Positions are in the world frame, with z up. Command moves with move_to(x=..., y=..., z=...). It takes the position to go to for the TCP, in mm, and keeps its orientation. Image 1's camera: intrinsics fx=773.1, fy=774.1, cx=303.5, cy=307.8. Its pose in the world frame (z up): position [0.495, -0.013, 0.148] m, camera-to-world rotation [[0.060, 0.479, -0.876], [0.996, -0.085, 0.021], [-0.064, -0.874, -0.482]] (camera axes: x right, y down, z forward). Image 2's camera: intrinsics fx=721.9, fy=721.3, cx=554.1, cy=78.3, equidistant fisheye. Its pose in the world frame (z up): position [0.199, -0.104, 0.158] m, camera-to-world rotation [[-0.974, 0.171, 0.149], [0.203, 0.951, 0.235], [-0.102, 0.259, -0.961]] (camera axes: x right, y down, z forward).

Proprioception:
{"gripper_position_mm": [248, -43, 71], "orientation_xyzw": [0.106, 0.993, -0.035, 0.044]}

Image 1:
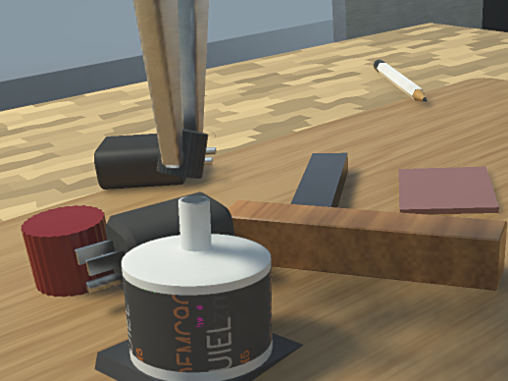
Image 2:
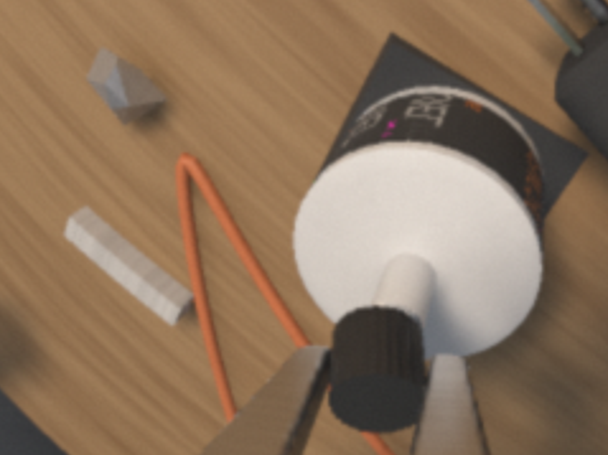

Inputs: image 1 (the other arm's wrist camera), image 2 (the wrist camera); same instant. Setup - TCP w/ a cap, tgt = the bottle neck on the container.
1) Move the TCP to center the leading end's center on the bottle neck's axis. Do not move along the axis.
move_to(x=248, y=-39, z=71)
